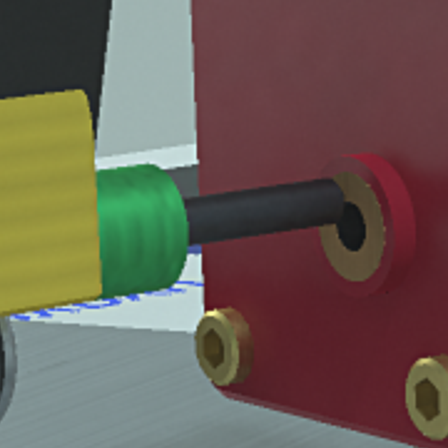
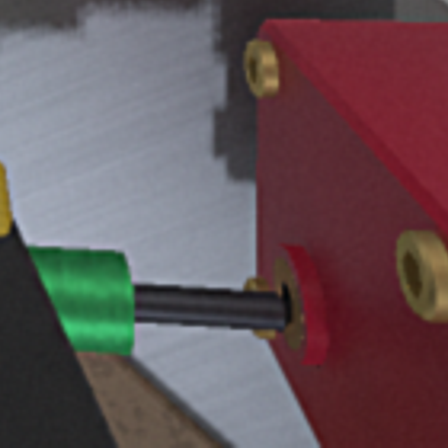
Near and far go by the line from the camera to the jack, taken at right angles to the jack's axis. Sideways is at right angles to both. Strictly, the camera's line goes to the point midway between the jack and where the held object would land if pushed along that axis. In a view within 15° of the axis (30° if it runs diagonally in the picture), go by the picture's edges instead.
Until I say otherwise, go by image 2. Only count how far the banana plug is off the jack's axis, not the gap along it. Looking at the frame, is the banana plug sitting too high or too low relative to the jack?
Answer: Too low
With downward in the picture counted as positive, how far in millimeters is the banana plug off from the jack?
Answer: +1 mm
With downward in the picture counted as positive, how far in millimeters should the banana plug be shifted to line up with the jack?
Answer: -1 mm
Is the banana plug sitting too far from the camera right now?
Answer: No
